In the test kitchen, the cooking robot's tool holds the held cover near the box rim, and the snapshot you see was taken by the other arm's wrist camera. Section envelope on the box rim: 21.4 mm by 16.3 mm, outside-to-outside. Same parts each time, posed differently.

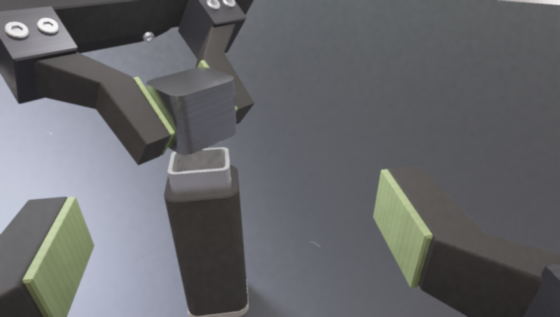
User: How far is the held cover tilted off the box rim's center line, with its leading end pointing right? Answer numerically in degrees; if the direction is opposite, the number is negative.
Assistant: -1
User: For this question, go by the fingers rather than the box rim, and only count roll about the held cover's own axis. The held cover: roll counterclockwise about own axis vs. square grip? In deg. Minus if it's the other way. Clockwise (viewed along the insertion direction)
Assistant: 0
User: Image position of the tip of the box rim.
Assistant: (199, 159)
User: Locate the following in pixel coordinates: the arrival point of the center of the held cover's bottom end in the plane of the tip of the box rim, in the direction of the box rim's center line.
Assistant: (200, 156)

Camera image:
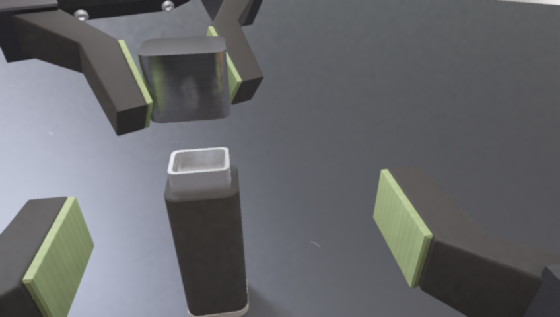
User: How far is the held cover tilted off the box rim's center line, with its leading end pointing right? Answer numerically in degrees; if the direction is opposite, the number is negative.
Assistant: 0
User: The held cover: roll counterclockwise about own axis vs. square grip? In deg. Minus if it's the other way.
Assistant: -27
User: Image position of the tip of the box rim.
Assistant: (199, 159)
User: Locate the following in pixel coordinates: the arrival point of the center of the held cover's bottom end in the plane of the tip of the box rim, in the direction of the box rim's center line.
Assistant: (200, 164)
